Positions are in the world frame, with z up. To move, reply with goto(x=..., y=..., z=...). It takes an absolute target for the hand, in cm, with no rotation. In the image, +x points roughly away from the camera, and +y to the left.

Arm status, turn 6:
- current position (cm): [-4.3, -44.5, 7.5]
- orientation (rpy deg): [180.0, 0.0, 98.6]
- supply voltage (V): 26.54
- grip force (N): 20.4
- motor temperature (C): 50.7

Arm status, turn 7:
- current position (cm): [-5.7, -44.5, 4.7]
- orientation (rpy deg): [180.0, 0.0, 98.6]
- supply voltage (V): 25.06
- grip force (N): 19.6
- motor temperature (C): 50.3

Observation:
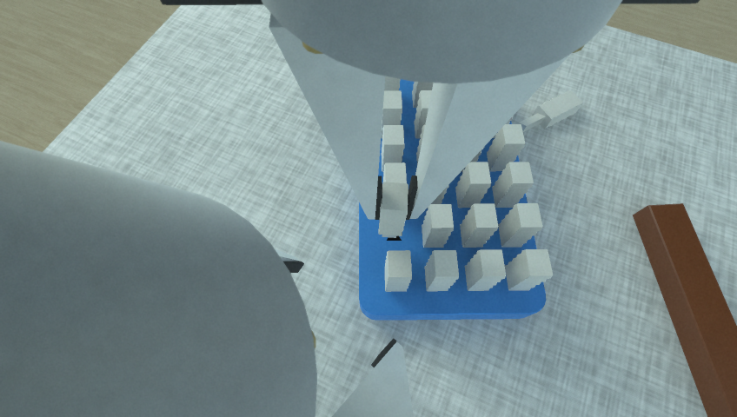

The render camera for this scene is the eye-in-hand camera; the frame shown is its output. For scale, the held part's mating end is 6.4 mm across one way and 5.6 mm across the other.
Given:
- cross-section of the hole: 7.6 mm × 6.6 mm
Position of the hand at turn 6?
[-4.3, -44.5, 7.5]

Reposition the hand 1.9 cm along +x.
goto(x=-3.8, y=-44.5, z=4.7)

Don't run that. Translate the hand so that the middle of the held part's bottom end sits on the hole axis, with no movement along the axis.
goto(x=-5.4, y=-44.7, z=4.7)
